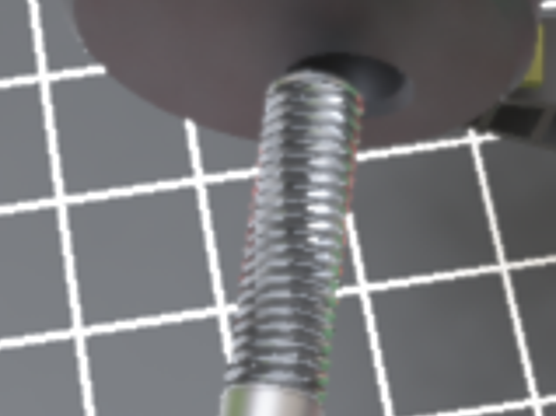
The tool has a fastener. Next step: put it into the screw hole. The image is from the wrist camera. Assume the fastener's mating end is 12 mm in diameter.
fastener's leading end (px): (315, 95)
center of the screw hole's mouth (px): (349, 86)
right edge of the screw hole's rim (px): (402, 93)
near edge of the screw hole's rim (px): (353, 60)
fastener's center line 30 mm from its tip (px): (284, 324)
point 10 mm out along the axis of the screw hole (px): (338, 162)
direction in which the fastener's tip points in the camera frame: [0.14, -0.94, 0.30]
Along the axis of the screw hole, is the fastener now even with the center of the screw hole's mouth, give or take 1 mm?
yes
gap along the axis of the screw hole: 0 mm
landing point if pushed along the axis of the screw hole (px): (316, 92)
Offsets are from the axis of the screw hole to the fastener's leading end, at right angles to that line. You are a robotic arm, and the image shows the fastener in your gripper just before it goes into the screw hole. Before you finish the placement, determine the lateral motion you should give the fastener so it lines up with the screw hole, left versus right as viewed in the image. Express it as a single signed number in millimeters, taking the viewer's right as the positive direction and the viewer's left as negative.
+4 mm
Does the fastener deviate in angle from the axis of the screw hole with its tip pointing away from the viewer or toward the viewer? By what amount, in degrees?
away, 2.6 degrees
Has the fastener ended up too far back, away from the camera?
Yes
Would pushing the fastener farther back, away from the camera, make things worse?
Yes
